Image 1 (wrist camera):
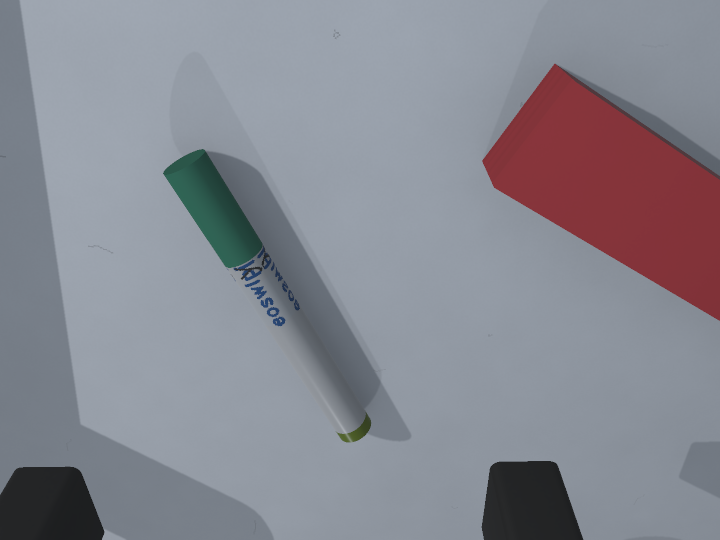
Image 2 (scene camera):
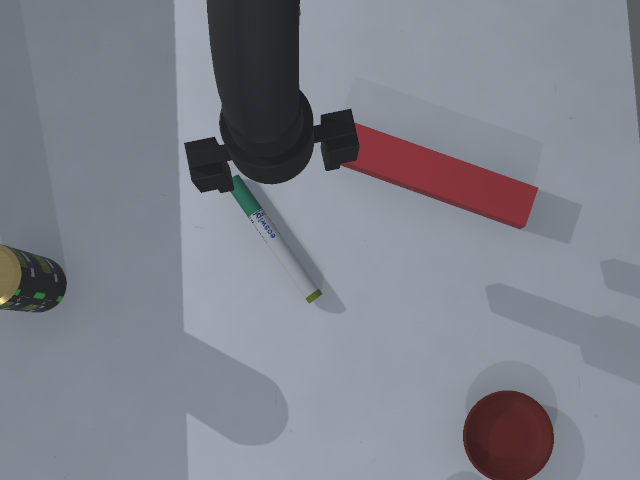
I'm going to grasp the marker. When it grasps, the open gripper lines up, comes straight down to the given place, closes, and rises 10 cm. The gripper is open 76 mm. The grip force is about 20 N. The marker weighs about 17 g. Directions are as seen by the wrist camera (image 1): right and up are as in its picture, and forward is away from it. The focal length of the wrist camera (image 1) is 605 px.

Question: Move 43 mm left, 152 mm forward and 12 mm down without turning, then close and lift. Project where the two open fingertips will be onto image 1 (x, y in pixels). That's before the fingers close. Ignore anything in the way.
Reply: (147, 398) and (318, 396)

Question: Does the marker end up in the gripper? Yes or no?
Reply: No

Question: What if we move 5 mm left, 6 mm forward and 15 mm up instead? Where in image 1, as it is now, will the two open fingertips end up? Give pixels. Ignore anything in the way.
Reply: (85, 417) and (456, 413)
